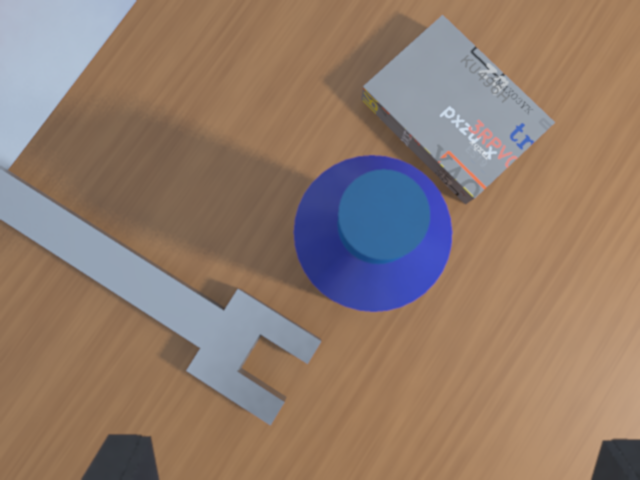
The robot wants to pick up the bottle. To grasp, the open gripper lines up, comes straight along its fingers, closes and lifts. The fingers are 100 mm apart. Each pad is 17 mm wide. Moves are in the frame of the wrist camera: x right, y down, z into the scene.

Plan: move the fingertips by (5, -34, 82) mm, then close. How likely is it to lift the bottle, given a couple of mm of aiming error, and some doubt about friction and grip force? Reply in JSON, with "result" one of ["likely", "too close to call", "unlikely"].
{"result": "too close to call"}

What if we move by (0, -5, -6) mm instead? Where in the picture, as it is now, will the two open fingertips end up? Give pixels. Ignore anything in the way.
(147, 452) and (610, 456)

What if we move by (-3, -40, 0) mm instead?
(145, 291) and (581, 292)
